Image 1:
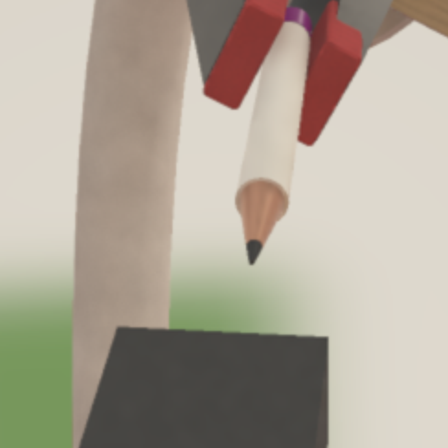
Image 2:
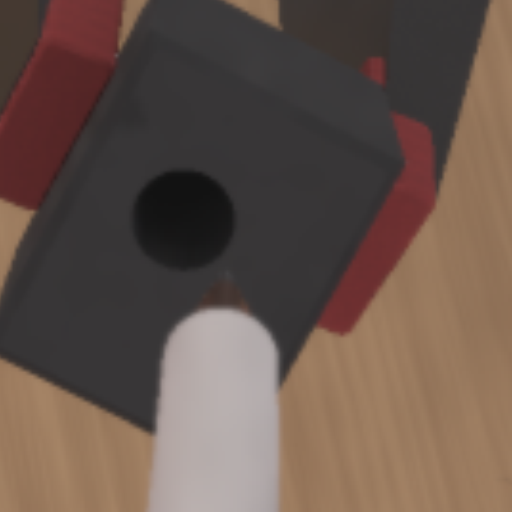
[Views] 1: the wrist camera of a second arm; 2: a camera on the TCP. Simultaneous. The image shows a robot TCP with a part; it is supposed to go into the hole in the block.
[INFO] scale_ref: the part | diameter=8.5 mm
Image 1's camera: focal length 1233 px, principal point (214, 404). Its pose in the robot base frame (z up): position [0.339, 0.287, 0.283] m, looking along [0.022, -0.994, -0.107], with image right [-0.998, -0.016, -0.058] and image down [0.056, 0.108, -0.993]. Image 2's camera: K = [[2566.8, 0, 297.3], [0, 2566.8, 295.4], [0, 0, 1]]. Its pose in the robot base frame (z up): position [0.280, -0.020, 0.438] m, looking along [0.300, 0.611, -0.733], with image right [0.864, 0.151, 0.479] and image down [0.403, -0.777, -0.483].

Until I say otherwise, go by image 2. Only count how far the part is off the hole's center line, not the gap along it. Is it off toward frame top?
Yes

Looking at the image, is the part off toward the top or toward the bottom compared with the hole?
It's off toward the top of the image.

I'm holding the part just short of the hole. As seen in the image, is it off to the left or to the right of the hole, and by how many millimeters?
To the right, 4.0 mm

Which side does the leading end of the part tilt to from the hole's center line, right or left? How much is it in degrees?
right, 0.7°

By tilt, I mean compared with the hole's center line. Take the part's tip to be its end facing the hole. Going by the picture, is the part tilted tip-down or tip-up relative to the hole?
tip-up

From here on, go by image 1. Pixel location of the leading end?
(251, 262)

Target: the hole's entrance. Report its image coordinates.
(247, 407)

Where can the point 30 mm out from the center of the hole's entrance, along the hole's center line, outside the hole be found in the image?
(272, 269)

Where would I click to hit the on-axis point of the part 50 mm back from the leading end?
(276, 116)

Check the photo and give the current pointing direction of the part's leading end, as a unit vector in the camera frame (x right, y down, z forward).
[-0.11, 0.61, -0.78]

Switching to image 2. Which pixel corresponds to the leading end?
(224, 274)

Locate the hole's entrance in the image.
(183, 220)

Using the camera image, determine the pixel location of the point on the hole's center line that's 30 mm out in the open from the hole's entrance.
(174, 305)

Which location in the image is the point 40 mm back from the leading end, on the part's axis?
(214, 486)

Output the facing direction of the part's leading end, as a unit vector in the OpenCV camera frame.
[-0.01, -0.36, 0.93]

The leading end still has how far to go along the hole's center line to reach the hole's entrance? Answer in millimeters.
27.0 mm

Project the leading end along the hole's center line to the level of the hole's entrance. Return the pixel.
(226, 201)

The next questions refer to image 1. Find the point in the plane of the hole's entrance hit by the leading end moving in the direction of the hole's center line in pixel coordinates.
(225, 387)

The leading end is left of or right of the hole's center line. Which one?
left

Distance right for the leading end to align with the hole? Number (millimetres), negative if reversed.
3.3
